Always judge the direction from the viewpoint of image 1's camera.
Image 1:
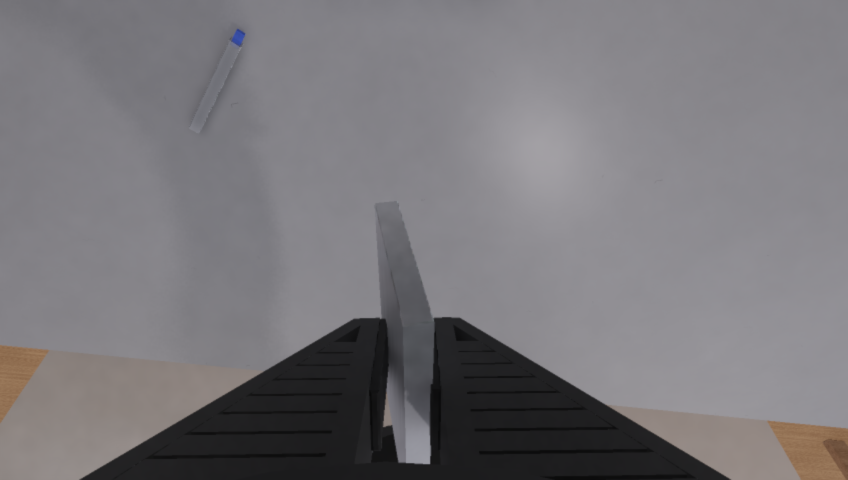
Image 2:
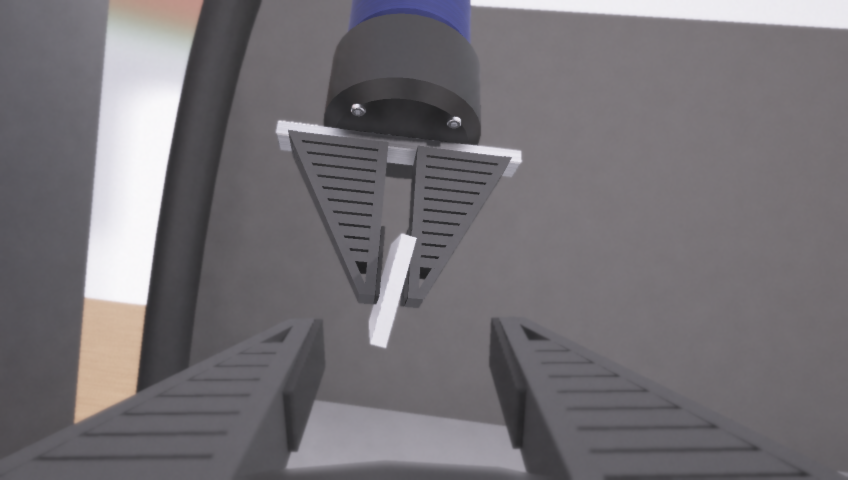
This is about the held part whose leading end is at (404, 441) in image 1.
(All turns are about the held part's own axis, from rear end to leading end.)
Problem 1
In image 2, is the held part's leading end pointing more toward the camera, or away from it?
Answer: toward

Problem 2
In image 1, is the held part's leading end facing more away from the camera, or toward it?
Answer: away

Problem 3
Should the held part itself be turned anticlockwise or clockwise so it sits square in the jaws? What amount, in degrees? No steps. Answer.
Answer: clockwise, 10.5°
